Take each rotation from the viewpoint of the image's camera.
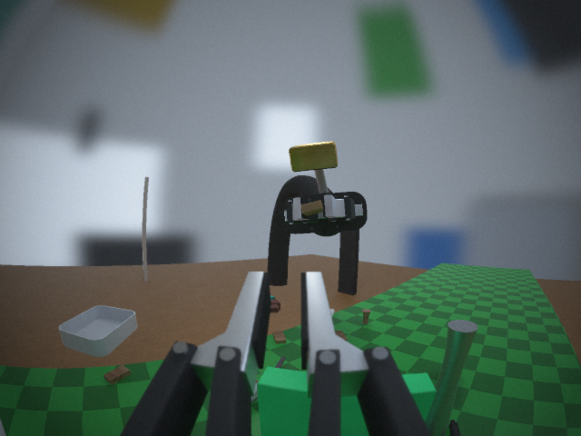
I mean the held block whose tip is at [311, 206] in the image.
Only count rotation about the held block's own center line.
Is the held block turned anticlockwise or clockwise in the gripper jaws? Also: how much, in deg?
anticlockwise, 10.1 deg
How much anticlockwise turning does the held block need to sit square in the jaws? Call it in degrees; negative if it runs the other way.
-10.1
